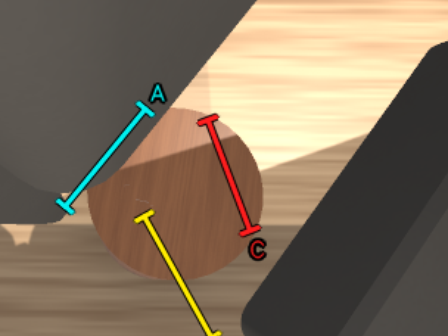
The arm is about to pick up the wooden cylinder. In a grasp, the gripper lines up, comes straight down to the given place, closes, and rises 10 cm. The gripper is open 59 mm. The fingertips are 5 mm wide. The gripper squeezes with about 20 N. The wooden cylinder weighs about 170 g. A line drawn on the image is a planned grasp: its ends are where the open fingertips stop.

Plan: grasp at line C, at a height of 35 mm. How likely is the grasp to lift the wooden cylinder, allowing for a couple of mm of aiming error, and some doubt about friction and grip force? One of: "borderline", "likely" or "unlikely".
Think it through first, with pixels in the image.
Open fingertips: (207, 120) and (250, 230)
Way in: clear.
The fingers overlap it by 39 mm from their tips.
They meet a corner or a slope.
That's too steep for friction to hold.
Answer: unlikely
